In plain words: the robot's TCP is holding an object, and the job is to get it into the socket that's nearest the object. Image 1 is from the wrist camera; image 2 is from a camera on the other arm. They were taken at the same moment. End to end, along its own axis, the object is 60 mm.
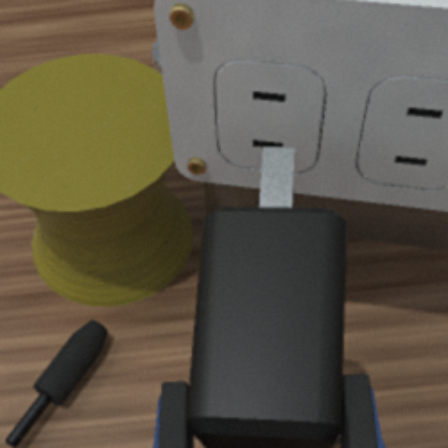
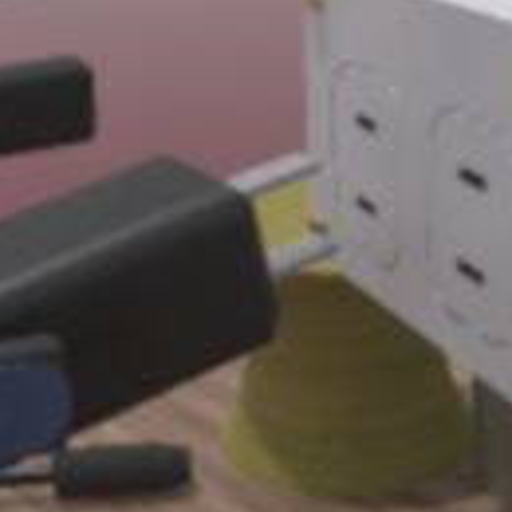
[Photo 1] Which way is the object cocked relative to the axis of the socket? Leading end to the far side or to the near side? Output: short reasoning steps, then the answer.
If it were straight, the object would be seen about 46° from end-on
It's seen about 56° from end-on
Its tail end leans 56 - 46 = 10° to the far side, so its leading end points to the near side
Answer: near side
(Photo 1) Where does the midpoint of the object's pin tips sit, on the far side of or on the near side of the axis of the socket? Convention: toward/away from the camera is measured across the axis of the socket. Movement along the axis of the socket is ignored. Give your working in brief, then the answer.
Photo 1: leading end at [279, 166], socket at [268, 121]
Photo 2: leading end at [320, 201], socket at [365, 165]
Let g be the gap along the axis, d the offset away from photo 1's camera, and s the offset to the right in photo 1
s ≈ 4.3 mm
In photo 1 it looks 8.0 mm out along the axis: 0.68 g + 0.73 d - 0.01 s = 8.0
In photo 2 it looks 4.2 mm across the axis (down is positive): 0.9 d + 0.44 s = 4.2
Solving: g = 9.1 mm, d = 2.6 mm
Answer: far side
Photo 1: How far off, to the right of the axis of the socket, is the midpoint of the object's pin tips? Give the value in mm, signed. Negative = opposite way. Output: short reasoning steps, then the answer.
Leading end at [279, 166], socket at [268, 121]
Gap along the axis ≈ 9.1 mm
Pushed straight in, it lands at [285, 135]
Its miss has a component of 20.0 px right
Scale that way ≈ 4.65 px/mm
Offset = 20.0 / 4.65 = 4.3 mm
Answer: 4.3
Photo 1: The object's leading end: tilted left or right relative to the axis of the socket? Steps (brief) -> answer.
Leading end at [279, 166]
50 mm back along its center line: [265, 394]
If it were straight, that would be at [234, 373]
The difference has a component of 36.8 px right
At about 5.32 px/mm, that's 36.8 / 5.32 = 6.9 mm
Its tail end leans asin(6.9 / 50) = 8° that way, so its leading end points left
Answer: left
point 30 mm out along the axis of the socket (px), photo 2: [172, 195]
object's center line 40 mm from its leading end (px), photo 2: [67, 310]
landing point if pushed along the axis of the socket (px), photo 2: [377, 192]
